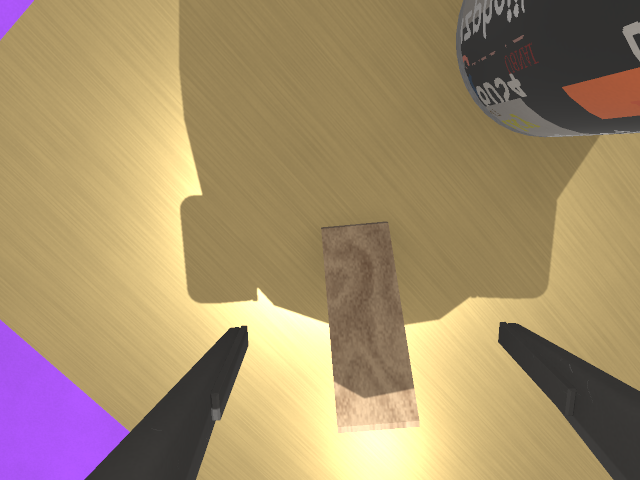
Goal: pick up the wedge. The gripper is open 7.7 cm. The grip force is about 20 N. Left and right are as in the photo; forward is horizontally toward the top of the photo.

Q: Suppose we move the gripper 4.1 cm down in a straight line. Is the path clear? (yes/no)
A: no
